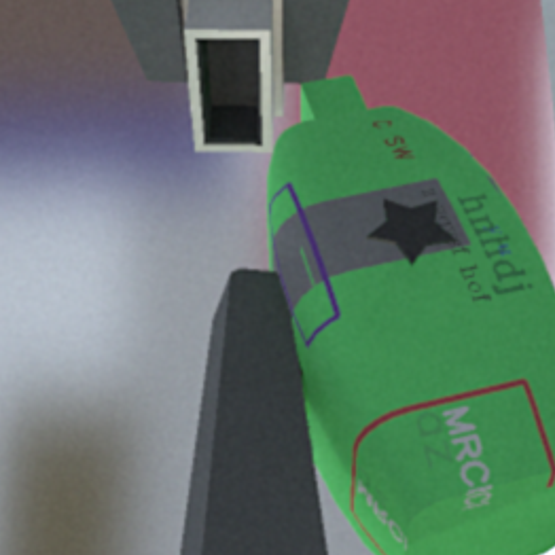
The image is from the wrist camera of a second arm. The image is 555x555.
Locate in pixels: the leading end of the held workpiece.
(324, 127)
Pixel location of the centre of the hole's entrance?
(230, 94)
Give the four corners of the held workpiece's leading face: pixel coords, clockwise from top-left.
(300, 83), (349, 74), (346, 167), (302, 176)
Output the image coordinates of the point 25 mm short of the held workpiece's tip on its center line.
(382, 267)
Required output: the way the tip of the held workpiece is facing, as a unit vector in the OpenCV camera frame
[-0.24, -0.68, 0.69]
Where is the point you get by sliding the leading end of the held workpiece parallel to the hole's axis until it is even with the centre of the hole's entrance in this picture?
(324, 96)
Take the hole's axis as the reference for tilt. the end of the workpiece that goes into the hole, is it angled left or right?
left
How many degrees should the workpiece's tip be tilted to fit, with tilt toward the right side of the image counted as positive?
16°
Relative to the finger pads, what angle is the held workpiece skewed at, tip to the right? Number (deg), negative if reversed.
-8
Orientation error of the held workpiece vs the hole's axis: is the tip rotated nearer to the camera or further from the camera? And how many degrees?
1° further
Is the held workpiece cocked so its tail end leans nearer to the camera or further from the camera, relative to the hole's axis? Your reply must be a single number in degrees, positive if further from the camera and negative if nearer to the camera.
-1
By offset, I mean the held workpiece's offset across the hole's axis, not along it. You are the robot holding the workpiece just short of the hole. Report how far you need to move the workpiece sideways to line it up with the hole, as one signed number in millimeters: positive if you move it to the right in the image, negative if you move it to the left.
-13 mm
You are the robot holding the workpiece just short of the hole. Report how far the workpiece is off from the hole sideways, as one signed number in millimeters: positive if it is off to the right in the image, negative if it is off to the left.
+13 mm
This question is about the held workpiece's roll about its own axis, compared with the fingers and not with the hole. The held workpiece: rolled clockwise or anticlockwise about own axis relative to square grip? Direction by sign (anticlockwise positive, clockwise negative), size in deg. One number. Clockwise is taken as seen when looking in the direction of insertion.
17
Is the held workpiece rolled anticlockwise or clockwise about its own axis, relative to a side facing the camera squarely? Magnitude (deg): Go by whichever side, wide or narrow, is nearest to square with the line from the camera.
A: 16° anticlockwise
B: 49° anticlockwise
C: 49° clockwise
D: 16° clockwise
D
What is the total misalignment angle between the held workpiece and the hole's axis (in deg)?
16
